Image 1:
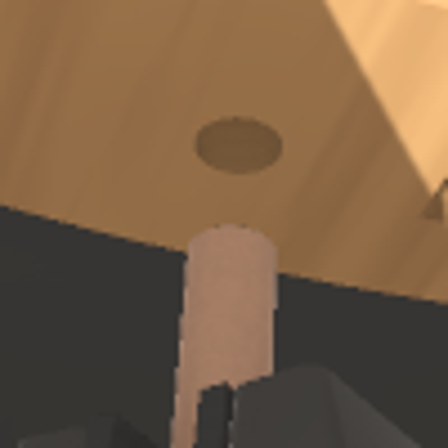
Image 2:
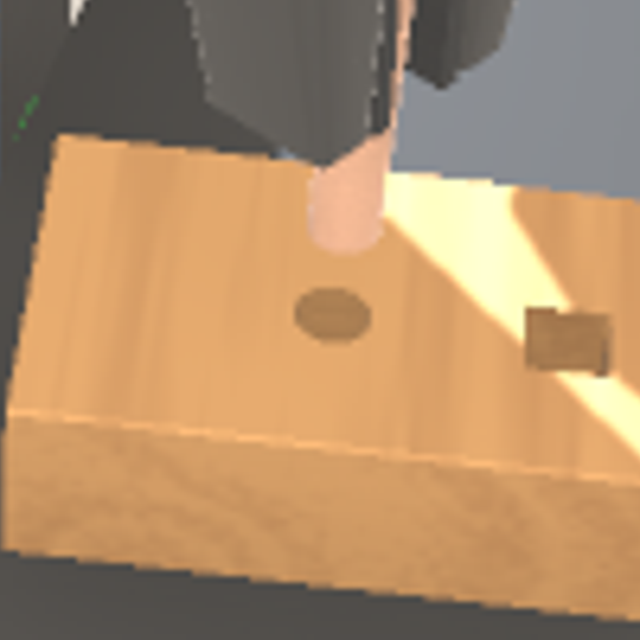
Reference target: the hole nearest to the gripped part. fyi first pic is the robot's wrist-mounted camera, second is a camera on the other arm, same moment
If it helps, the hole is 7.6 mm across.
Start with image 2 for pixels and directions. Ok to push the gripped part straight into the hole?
Yes. It's lined up and straight, so slide it straight in.
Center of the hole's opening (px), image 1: (238, 146)
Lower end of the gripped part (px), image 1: (232, 244)
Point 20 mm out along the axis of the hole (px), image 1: (228, 337)
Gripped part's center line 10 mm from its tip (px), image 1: (226, 346)
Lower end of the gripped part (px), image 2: (342, 233)
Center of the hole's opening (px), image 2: (332, 314)
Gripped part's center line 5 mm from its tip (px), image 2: (347, 194)
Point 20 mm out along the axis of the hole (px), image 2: (353, 161)
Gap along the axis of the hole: 10.9 mm
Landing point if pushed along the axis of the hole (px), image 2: (331, 314)
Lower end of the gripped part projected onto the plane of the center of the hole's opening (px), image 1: (237, 146)
